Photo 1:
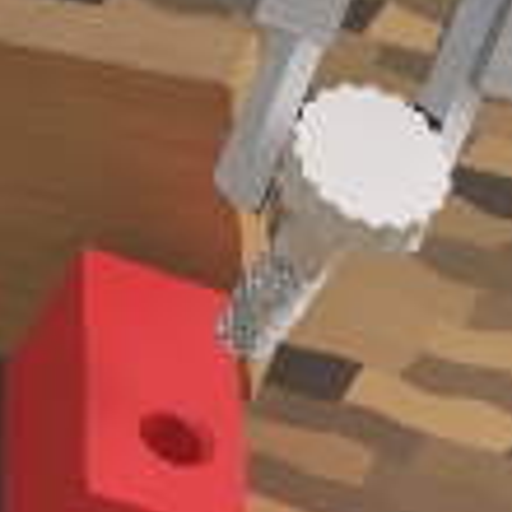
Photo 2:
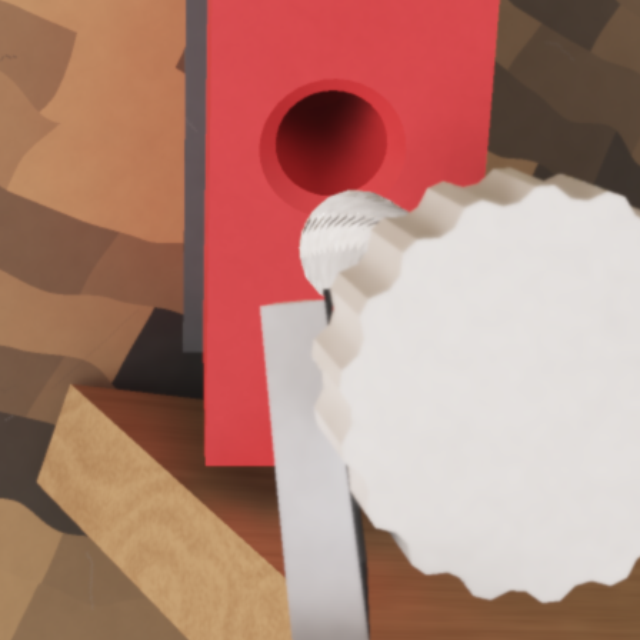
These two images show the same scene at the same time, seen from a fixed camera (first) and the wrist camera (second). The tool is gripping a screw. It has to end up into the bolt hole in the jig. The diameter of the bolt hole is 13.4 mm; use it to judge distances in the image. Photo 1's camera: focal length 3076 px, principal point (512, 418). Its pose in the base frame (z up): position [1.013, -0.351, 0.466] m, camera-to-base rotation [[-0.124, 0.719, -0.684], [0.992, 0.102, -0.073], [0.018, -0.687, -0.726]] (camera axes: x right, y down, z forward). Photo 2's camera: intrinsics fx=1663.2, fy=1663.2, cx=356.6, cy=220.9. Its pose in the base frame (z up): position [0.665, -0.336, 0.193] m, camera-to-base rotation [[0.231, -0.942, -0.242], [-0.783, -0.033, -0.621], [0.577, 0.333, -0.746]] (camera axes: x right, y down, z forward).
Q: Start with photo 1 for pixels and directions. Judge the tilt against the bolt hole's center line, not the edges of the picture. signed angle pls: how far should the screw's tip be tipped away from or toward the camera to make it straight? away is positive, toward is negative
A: -15°
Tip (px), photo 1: (246, 333)
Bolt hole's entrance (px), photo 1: (175, 432)
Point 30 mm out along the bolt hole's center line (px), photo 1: (248, 329)
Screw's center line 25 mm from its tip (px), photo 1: (295, 263)
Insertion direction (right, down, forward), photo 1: [-0.51, 0.63, 0.59]
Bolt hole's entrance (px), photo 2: (332, 149)
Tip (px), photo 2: (354, 245)
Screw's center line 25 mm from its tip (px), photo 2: (415, 294)
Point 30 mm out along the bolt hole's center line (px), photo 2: (356, 249)
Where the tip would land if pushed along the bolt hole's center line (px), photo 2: (332, 149)
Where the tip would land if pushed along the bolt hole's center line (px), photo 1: (175, 431)
